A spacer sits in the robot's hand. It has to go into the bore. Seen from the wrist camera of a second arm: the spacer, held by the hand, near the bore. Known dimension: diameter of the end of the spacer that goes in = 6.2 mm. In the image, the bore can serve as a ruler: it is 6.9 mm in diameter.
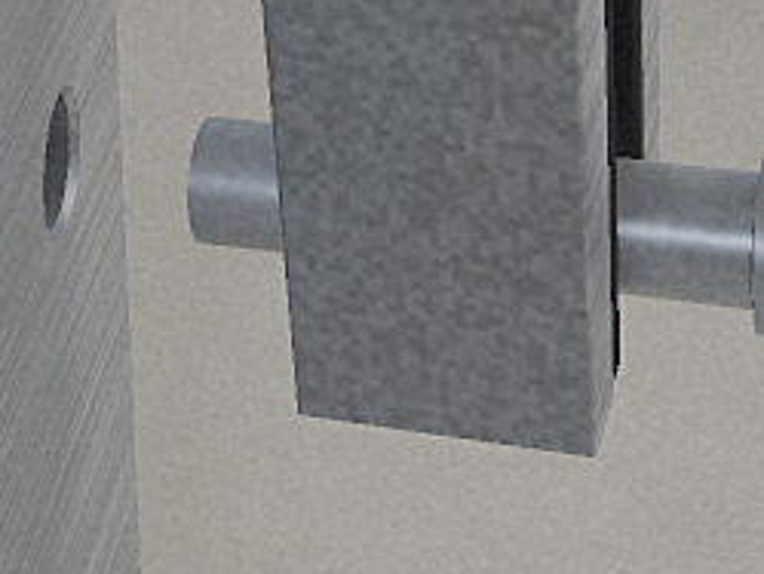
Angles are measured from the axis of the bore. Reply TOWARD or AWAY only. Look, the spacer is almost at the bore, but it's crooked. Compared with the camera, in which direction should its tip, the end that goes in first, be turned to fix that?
TOWARD
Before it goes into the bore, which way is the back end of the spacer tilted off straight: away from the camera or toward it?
The back end is tilted 5.5° toward the camera.
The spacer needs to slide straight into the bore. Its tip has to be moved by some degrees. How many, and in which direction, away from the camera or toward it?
5.5 degrees, toward the camera.
